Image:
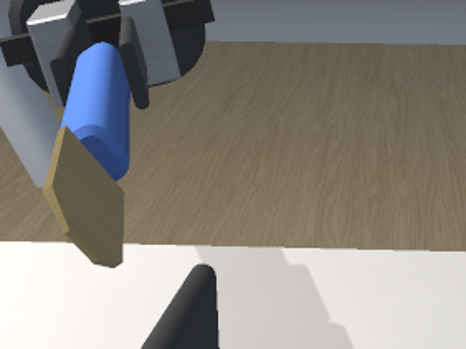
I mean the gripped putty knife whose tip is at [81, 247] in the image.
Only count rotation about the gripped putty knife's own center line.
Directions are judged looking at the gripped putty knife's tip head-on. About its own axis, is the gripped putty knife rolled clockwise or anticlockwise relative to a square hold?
anticlockwise
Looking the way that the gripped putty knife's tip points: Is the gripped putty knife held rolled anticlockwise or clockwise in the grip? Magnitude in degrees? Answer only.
clockwise, 22°
